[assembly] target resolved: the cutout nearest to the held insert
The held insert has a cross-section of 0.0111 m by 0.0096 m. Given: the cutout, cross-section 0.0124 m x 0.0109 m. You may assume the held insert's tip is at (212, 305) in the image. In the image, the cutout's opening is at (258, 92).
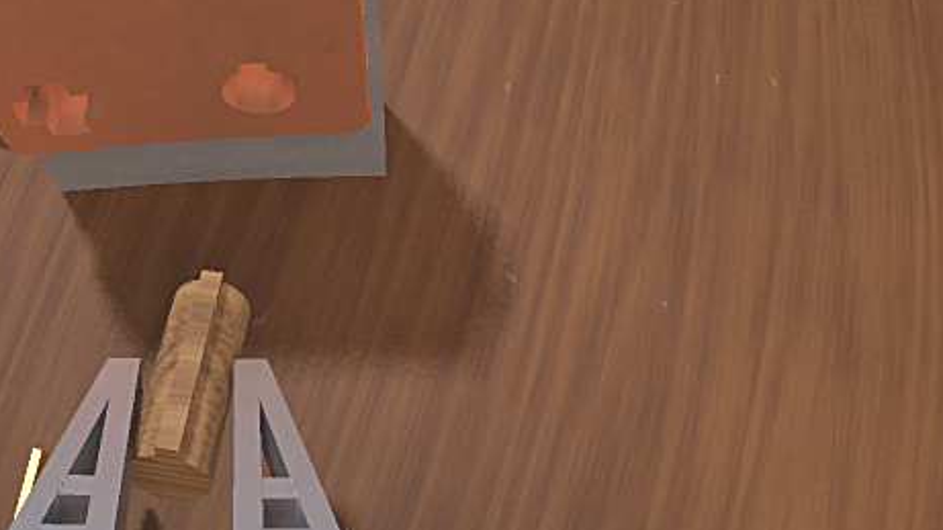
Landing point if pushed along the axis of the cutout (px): (227, 74)
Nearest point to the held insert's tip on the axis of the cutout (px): (248, 319)
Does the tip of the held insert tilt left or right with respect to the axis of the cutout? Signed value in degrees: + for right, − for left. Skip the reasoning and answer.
8
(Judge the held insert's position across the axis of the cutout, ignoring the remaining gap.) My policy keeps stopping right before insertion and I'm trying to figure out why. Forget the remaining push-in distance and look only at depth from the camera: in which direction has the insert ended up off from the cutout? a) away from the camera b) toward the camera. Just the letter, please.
b
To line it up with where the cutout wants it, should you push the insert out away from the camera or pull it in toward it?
Push out
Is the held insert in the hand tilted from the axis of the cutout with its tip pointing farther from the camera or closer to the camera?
Farther
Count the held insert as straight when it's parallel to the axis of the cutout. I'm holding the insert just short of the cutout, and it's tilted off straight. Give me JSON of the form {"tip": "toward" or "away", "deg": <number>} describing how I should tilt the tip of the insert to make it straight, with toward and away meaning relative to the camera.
{"tip": "toward", "deg": 18}
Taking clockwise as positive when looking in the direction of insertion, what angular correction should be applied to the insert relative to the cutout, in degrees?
-10°
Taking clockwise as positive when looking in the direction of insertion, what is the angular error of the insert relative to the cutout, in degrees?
10°
